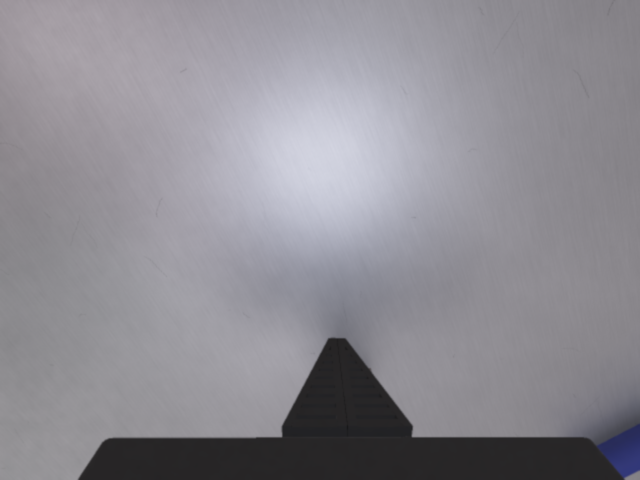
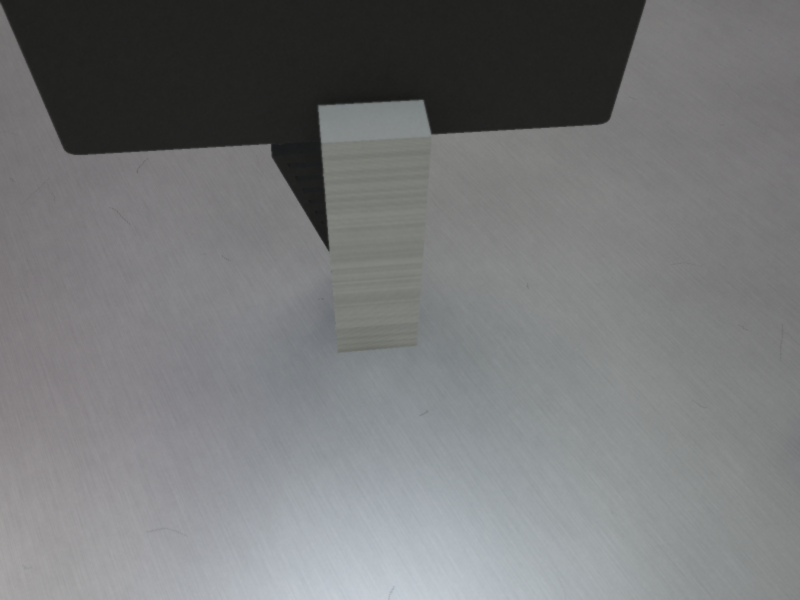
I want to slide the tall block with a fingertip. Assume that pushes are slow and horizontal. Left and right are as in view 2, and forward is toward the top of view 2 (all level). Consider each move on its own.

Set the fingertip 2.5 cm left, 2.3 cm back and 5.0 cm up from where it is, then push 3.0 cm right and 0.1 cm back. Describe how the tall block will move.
It starts to tip over.

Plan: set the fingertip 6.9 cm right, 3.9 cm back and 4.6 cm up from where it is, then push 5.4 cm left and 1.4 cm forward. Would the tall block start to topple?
Yes
